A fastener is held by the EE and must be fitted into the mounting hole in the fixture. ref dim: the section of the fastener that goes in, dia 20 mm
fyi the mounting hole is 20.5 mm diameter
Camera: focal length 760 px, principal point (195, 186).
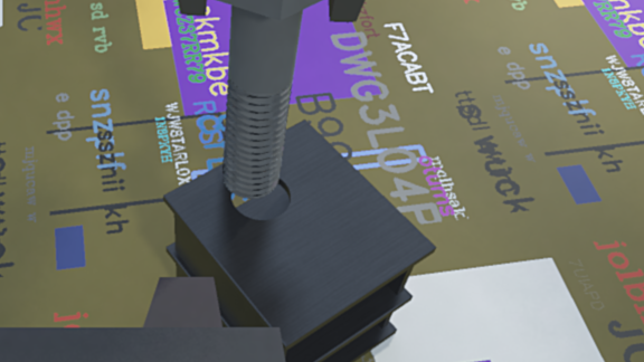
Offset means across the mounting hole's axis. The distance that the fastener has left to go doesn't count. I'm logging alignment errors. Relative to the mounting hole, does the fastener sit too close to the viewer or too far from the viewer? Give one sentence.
It sits too far from the viewer.

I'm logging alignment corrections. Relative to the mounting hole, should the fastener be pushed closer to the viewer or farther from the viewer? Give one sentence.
It should be pushed closer to the viewer.

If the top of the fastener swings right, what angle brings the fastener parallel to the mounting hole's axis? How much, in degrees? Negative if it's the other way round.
0.0

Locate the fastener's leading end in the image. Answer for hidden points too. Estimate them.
(250, 177)

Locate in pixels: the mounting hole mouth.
(261, 195)

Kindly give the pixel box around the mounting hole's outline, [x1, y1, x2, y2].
[231, 172, 290, 220]

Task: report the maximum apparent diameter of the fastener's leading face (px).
52

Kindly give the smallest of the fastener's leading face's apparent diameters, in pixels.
41

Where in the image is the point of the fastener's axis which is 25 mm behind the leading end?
(255, 130)

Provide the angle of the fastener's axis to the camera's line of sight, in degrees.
37.9

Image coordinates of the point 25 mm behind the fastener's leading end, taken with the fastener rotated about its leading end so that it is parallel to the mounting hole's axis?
(255, 130)

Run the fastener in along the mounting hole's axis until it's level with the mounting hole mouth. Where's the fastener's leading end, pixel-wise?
(250, 179)
